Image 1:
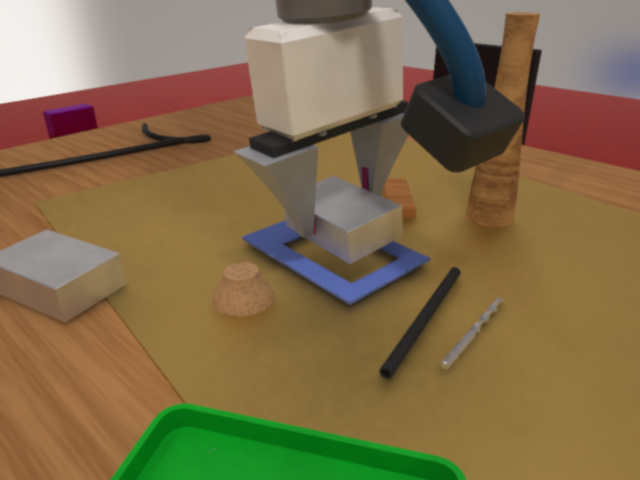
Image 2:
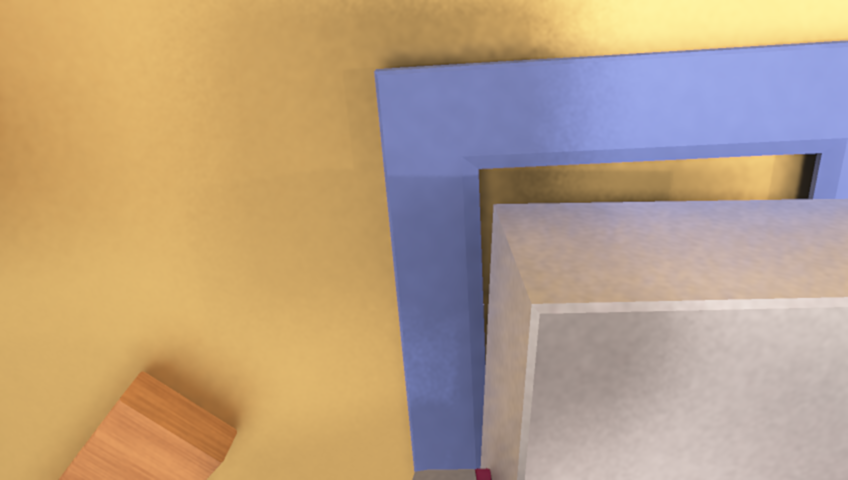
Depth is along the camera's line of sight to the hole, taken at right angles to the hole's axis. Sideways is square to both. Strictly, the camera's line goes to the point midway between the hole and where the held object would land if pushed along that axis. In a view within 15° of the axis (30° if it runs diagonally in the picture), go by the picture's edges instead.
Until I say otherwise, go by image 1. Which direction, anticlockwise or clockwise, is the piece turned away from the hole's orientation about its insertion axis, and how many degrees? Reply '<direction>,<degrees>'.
clockwise,4
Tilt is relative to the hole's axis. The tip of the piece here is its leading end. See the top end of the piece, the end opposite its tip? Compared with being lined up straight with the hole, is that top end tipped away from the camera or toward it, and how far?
Toward the camera, 4 degrees.
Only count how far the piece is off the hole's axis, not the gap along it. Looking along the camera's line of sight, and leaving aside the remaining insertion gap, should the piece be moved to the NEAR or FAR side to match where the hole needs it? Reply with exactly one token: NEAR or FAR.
NEAR
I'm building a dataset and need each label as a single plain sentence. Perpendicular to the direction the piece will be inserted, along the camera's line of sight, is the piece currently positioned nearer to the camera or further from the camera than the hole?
It is positioned further from the camera.
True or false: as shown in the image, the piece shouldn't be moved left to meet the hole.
False
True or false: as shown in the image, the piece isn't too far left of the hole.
True
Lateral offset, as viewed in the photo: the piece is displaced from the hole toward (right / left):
Right
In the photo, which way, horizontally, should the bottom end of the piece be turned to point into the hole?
Left
